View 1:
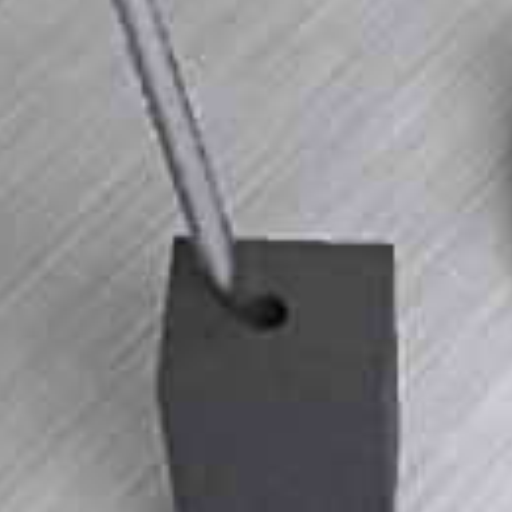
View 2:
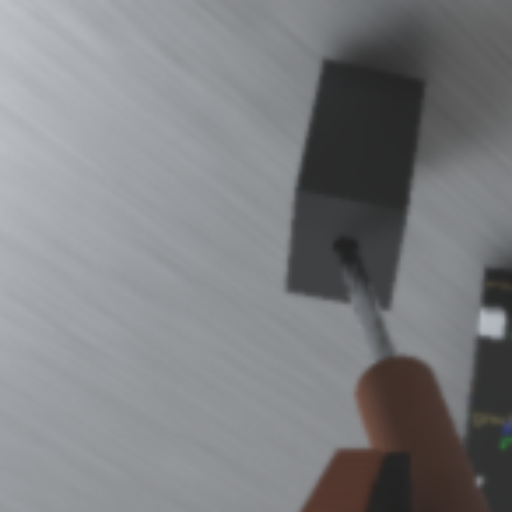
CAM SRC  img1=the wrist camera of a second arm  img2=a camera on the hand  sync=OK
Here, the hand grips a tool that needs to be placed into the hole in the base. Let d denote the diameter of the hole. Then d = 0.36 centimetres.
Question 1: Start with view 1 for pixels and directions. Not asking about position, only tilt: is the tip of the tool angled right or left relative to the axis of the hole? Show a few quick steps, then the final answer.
Tip at [239, 318]
20 mm back along its center line: [170, 113]
If it were straight, that would be at [221, 160]
The difference has a component of 46.3 px left
At about 13.5 px/mm, that's 46.3 / 13.5 = 3.4 mm
Its rear end leans asin(3.4 / 20) = 10° that way, so its tip points right
Answer: Right
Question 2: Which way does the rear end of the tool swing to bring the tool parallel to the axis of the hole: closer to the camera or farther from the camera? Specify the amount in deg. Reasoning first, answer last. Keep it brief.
If it were straight, the tool would be seen about 36° from end-on
It's seen about 54° from end-on
Its rear end leans 54 - 36 = 18° farther from the camera, so its tip points closer to the camera
Answer: Closer, 18°
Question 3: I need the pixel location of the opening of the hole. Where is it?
[264, 312]
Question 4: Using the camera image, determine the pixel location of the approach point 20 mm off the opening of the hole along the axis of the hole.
[249, 154]
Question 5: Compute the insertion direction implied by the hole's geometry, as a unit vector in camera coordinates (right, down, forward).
[0.00, 0.54, 0.84]
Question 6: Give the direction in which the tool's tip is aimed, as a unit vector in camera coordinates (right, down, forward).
[0.21, 0.74, 0.64]
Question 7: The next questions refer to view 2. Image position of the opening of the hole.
[346, 248]
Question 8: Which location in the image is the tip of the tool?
[341, 236]
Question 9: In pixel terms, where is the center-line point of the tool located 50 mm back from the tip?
[425, 471]
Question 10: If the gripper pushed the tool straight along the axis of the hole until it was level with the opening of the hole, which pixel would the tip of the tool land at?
[341, 235]
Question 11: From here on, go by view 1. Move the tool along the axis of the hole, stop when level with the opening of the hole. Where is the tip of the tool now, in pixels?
[239, 320]
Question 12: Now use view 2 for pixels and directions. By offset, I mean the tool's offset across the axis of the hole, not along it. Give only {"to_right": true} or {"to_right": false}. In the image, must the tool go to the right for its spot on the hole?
{"to_right": true}
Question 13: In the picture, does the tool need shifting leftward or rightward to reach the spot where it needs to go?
It needs shifting rightward.
